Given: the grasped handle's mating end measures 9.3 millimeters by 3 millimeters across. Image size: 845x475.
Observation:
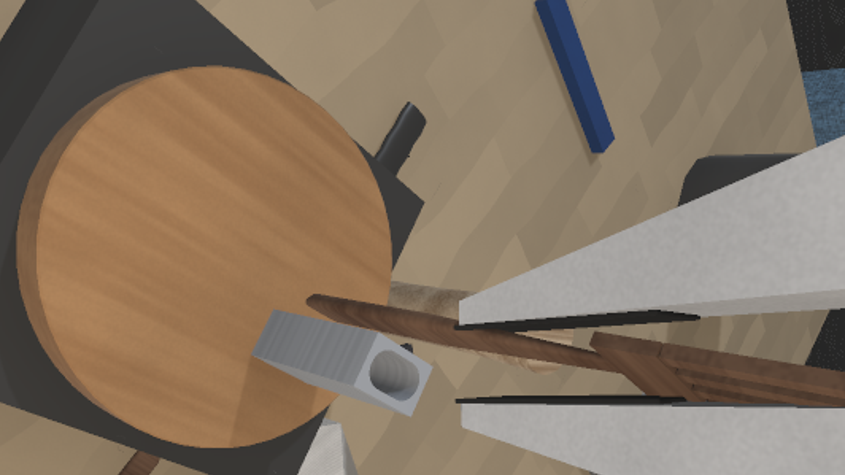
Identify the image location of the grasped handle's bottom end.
(316, 305)

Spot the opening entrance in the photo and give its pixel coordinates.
(395, 375)

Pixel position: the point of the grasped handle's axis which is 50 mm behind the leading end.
(492, 340)

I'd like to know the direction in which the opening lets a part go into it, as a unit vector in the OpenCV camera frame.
[-0.73, -0.17, 0.66]

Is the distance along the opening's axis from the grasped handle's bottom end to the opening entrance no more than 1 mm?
Yes

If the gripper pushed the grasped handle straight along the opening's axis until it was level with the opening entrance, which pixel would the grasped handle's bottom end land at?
(315, 305)

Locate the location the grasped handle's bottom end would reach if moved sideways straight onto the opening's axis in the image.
(395, 376)

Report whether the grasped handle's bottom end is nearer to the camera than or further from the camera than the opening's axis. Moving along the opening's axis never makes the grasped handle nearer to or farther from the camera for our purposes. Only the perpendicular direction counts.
Nearer

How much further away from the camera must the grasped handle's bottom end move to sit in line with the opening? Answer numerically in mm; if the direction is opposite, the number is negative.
25.6

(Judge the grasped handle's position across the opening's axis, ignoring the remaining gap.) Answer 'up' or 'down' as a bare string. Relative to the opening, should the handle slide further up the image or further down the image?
down

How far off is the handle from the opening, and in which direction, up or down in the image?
10.8 mm up

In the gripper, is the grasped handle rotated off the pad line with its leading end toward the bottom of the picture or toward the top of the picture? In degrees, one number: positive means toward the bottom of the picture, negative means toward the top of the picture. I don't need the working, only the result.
-11

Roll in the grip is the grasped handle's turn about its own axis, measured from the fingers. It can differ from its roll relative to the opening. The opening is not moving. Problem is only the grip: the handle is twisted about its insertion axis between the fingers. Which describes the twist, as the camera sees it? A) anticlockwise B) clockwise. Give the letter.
B

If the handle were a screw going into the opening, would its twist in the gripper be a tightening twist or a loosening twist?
It would be a tightening twist of 24 degrees.

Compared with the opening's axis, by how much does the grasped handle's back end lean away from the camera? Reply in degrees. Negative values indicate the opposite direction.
0
